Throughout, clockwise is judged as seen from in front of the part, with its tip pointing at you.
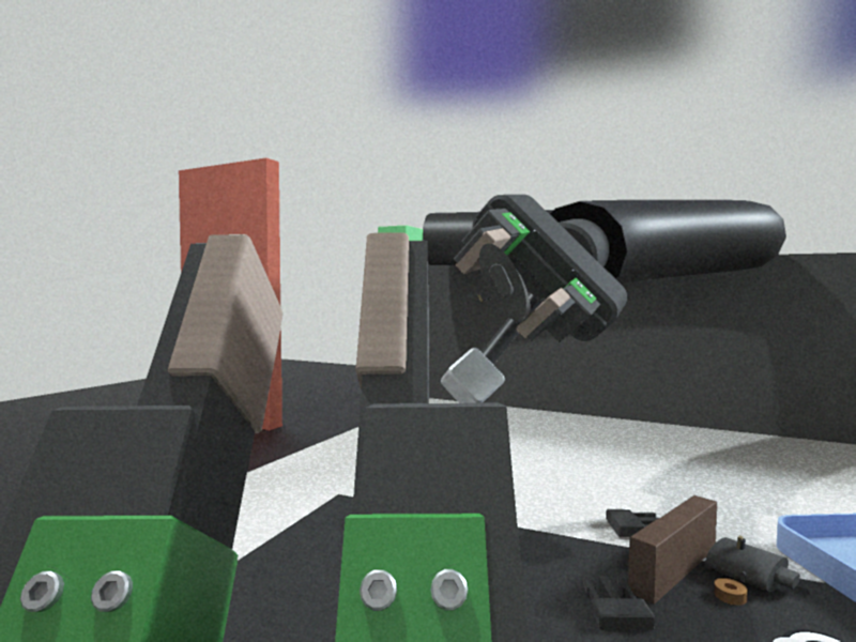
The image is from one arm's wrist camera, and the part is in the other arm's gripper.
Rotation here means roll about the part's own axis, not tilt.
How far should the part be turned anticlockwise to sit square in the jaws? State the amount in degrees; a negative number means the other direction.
+19
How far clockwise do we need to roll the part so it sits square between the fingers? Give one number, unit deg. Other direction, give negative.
-19
